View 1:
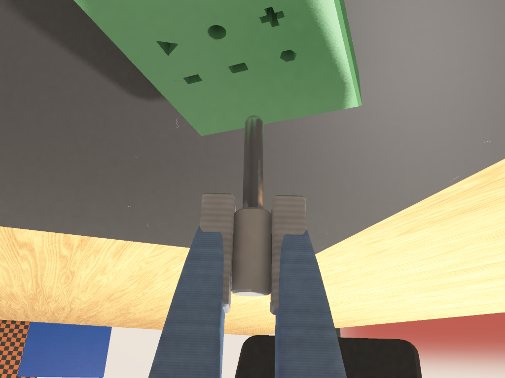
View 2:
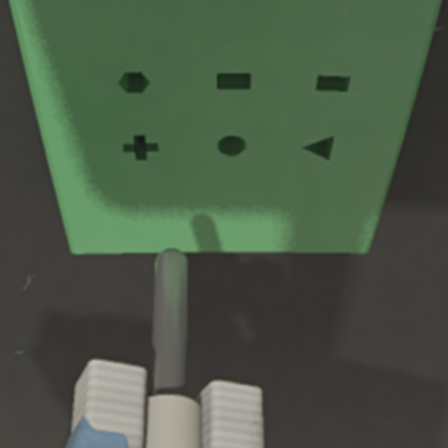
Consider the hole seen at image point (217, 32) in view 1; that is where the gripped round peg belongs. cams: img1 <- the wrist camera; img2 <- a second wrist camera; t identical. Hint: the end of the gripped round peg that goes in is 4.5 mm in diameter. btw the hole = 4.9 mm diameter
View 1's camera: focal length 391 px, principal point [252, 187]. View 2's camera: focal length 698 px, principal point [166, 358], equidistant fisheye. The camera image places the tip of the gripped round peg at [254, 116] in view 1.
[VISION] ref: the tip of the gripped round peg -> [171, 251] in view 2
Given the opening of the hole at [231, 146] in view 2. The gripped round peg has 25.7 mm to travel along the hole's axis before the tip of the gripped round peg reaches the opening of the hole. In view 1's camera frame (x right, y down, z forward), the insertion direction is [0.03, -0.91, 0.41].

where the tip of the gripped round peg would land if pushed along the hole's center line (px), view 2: [173, 127]
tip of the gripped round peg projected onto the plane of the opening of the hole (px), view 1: [256, 36]
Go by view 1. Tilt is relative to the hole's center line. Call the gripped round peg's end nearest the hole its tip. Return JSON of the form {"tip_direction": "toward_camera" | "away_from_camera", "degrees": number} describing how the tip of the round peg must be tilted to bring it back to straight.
{"tip_direction": "away_from_camera", "degrees": 2}
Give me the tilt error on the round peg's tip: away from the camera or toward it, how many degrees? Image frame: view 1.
Toward the camera, 2°
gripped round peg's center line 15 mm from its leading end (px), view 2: [169, 342]
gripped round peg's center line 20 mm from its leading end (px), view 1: [253, 194]
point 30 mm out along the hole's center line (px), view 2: [239, 294]
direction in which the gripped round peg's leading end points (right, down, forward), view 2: [0.02, -0.87, 0.50]
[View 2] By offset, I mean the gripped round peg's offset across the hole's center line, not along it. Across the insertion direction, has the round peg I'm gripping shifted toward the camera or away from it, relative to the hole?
It has shifted toward the camera.
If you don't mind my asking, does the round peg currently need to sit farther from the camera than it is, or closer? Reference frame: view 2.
farther
